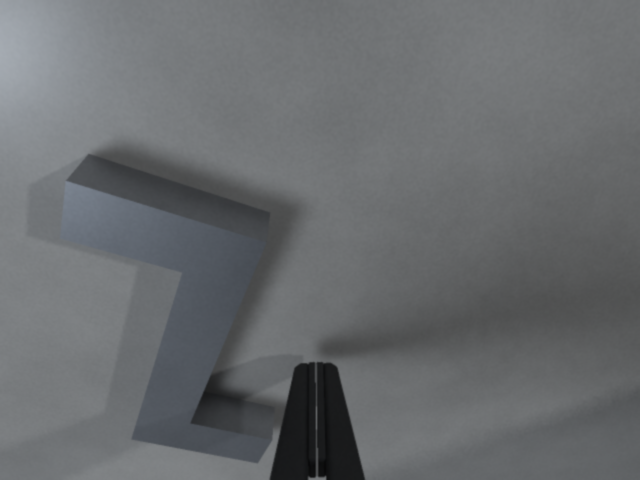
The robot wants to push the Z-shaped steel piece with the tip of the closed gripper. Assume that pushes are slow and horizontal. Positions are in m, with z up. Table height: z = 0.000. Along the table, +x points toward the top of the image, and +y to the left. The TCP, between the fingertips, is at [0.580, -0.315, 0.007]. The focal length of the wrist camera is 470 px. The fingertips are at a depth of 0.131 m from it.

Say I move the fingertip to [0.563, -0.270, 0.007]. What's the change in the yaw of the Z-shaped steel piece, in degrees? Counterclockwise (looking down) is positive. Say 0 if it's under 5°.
-15
